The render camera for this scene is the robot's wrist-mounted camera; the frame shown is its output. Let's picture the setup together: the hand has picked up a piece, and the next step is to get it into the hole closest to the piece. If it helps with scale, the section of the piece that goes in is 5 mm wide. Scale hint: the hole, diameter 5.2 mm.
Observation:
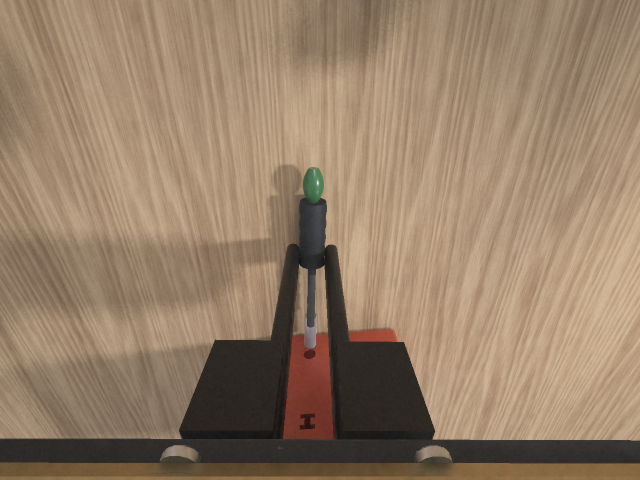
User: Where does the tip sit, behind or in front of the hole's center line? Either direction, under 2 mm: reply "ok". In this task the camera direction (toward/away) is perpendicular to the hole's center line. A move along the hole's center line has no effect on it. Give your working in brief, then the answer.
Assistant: Tip at (310, 344), hole at (309, 353)
Gap along the axis ≈ 1.7 mm
Pushed straight in, it lands at (310, 347)
Its miss has a component of 6.3 px away from the viewer
Scale that way ≈ 1.78 px/mm
Offset = 6.3 / 1.78 = 3.5 mm
Answer: behind
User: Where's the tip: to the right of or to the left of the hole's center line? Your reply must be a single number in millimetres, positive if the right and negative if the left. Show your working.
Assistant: Tip at (310, 344), hole at (309, 353)
Gap along the axis ≈ 1.7 mm
Pushed straight in, it lands at (310, 347)
Its miss has a component of 2.0 px to the right
Scale that way ≈ 2.31 px/mm
Offset = 2.0 / 2.31 = 0.9 mm
Answer: 0.9
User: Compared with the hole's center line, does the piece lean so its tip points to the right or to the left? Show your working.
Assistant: Tip at (310, 344)
50 mm back along its center line: (312, 243)
If it were straight, that would be at (296, 243)
The difference has a component of 15.9 px to the right
At about 2.76 px/mm, that's 15.9 / 2.76 = 5.8 mm
Its rear end leans asin(5.8 / 50) = 7° that way, so its tip points to the left
Answer: left
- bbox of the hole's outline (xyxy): [303, 349, 315, 358]
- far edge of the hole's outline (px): (308, 349)
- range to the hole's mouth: 13.8 cm
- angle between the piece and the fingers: 90°
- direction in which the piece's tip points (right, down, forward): [-0.03, 0.89, 0.45]
